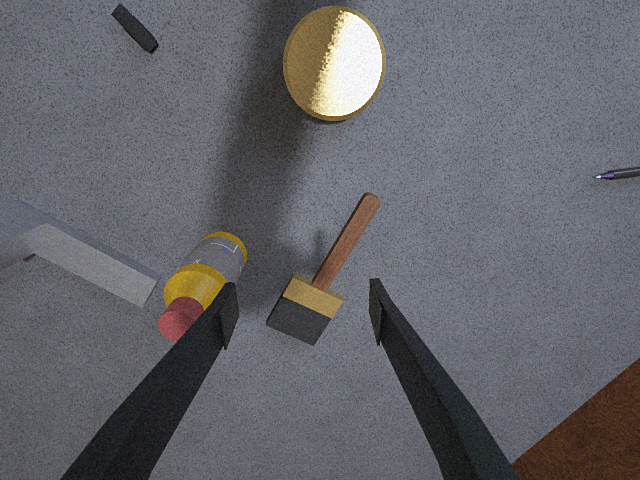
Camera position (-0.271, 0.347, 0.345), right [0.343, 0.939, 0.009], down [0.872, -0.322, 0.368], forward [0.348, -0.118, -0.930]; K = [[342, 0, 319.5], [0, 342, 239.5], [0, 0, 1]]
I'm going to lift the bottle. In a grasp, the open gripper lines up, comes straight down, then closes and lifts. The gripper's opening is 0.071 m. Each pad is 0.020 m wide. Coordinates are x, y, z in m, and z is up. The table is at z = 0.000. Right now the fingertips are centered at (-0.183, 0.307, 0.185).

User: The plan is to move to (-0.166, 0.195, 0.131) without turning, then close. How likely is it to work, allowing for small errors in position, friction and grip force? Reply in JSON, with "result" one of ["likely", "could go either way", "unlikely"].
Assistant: {"result": "could go either way"}

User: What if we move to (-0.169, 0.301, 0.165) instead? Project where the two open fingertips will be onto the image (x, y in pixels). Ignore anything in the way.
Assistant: (244, 302) and (360, 299)

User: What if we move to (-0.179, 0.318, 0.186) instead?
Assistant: (259, 299) and (391, 295)

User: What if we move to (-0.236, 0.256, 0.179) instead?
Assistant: (106, 238) and (243, 234)
